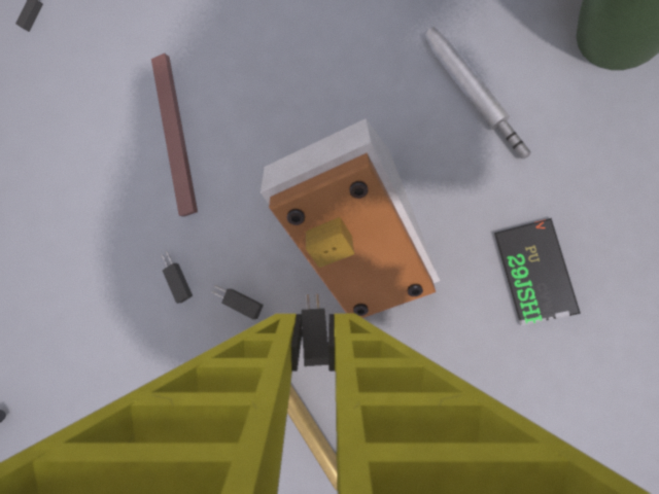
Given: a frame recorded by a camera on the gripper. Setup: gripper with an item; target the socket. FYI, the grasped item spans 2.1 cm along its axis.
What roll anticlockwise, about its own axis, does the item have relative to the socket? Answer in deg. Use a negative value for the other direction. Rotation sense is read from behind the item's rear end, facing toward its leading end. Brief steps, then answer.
Across its leading end, its midline runs from (305, 295) to (318, 294)
Matched to the socket, that would run from (306, 297) to (317, 292)
So it's rolled about 27° clockwise
Final answer: -27

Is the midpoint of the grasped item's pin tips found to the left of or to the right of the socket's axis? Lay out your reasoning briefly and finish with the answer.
Leading end at (311, 295), socket at (330, 250)
Gap along the axis ≈ 9.9 mm
Pushed straight in, it lands at (311, 269)
Its miss has a component of 18.7 px to the left
Scale that way ≈ 3.58 px/mm
Offset = 18.7 / 3.58 = 5.2 mm
Final answer: Left

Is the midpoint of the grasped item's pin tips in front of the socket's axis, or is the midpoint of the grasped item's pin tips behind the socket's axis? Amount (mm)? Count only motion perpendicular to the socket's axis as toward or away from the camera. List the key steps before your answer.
Leading end at (311, 295), socket at (330, 250)
Gap along the axis ≈ 9.9 mm
Pushed straight in, it lands at (311, 269)
Its miss has a component of 18.7 px away from the viewer
Scale that way ≈ 2.66 px/mm
Offset = 18.7 / 2.66 = 7.0 mm
Final answer: 7.0 mm behind

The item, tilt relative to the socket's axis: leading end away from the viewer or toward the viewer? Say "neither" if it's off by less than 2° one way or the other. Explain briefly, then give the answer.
Leading end at (311, 295)
20 mm back along its center line: (316, 357)
If it were straight, that would be at (311, 356)
The difference has a component of 0.4 px away from the viewer
At about 2.58 px/mm, that's 0.4 / 2.58 = 0.2 mm
Its rear end leans asin(0.2 / 20) = 1° that way, so its leading end points toward the viewer
Final answer: neither

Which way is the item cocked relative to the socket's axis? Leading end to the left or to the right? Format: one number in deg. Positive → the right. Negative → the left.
-3

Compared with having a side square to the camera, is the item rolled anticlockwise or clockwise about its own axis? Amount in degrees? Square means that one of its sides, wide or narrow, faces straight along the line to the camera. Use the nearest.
2° clockwise

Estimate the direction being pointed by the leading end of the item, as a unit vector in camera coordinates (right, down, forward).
[-0.08, -0.65, 0.75]

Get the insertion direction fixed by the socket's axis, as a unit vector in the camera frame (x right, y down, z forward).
[-0.03, -0.65, 0.76]
